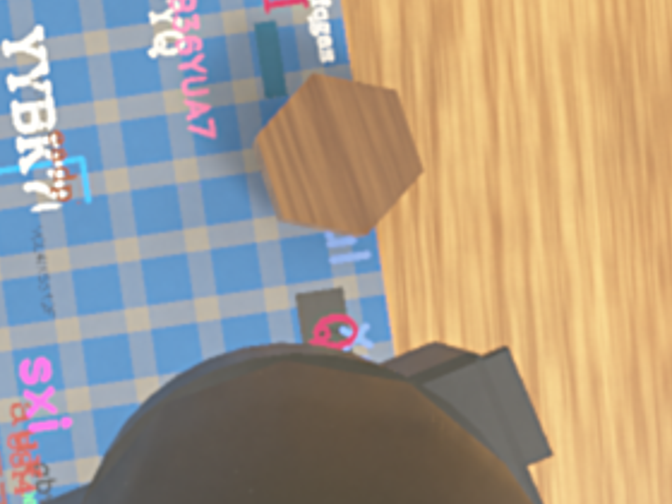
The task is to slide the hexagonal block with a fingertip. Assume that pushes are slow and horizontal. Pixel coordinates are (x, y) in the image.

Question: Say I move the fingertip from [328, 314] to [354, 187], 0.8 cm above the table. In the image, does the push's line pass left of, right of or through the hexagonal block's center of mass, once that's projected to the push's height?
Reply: Right of it

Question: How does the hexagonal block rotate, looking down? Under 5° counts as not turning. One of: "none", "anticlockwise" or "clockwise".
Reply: anticlockwise
